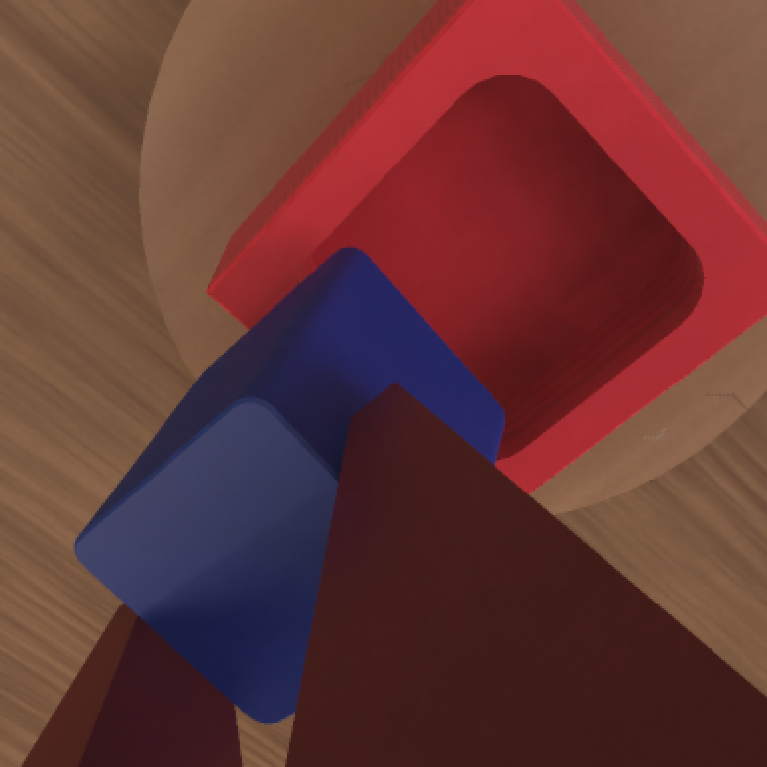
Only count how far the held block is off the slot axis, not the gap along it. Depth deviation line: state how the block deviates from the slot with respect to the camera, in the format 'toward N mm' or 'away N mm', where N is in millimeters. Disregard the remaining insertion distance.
away 11.0 mm
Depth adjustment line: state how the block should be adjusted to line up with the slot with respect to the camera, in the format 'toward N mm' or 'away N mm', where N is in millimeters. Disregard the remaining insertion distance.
toward 11.0 mm
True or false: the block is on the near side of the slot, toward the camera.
False
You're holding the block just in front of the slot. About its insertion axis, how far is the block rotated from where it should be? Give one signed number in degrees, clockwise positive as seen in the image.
+3°
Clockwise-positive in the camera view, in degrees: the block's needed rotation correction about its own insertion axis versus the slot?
-3°
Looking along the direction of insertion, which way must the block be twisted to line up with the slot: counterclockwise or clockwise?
counterclockwise
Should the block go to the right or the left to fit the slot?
It should go to the right.
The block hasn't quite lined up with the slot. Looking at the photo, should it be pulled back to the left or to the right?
It should be pulled back to the right.
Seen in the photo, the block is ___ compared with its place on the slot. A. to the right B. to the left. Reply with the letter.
B
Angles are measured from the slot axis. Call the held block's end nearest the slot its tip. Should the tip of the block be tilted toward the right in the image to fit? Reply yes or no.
no
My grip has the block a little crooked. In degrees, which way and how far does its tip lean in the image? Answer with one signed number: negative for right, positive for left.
-8°
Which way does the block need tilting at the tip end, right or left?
Left
